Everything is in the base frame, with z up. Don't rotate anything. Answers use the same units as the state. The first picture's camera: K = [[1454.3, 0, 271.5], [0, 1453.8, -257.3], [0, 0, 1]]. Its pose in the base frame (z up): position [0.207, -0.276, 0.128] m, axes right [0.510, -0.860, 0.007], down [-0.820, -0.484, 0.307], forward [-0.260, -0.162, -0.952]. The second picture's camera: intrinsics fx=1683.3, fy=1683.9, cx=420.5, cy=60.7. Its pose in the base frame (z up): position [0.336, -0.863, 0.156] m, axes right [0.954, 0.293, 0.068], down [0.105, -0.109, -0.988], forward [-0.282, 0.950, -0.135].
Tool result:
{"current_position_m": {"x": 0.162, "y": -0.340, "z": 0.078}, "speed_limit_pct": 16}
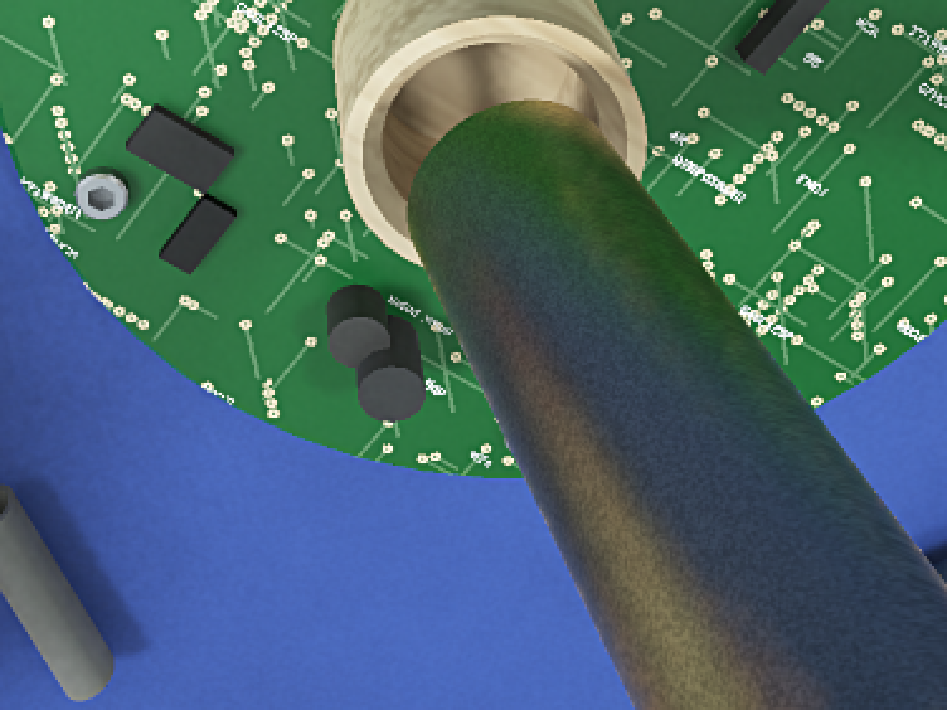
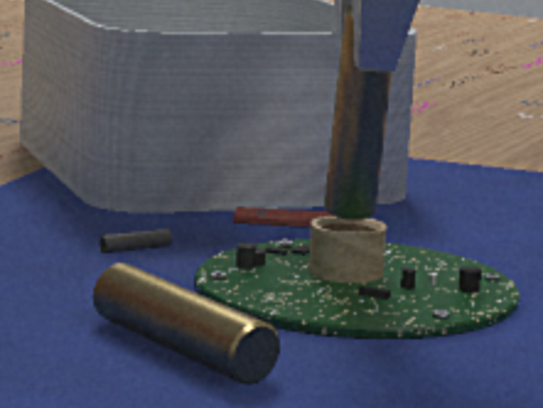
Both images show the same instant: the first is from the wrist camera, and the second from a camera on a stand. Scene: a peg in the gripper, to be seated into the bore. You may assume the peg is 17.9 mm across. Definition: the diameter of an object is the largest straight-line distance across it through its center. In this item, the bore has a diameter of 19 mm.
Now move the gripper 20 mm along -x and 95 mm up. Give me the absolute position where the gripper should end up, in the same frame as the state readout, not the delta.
{"x": 0.142, "y": -0.340, "z": 0.173}

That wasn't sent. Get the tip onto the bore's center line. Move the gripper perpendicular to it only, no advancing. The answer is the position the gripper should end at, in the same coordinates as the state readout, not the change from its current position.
{"x": 0.162, "y": -0.340, "z": 0.078}
